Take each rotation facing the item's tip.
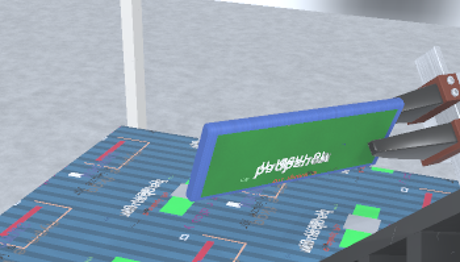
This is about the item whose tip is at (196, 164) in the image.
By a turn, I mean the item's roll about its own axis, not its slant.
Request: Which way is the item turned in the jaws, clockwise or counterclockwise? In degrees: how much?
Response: Counterclockwise, 31.0°
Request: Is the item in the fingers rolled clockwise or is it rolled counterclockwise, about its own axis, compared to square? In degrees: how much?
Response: Counterclockwise, 31.0°
